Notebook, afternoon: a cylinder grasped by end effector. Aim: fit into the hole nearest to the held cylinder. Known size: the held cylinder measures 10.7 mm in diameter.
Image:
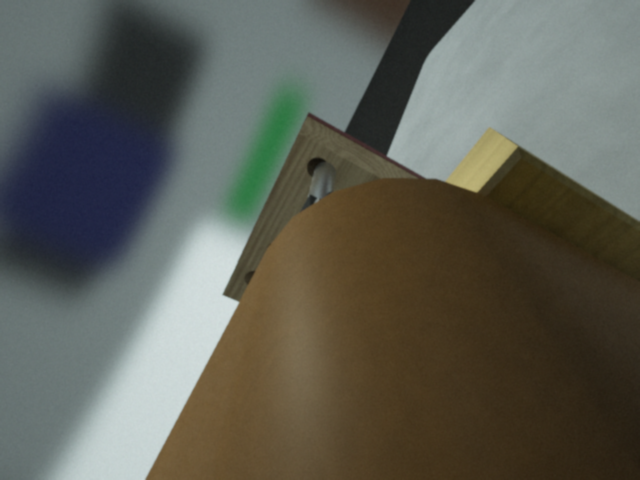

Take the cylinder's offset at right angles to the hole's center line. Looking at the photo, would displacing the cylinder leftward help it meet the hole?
Yes

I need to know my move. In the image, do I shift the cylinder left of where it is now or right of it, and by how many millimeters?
Left of it, 4.1 mm

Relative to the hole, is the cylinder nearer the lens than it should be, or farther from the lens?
Farther

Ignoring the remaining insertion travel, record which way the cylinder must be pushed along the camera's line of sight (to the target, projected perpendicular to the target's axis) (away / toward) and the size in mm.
Toward, 1.3 mm

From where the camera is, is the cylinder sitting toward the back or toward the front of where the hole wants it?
back
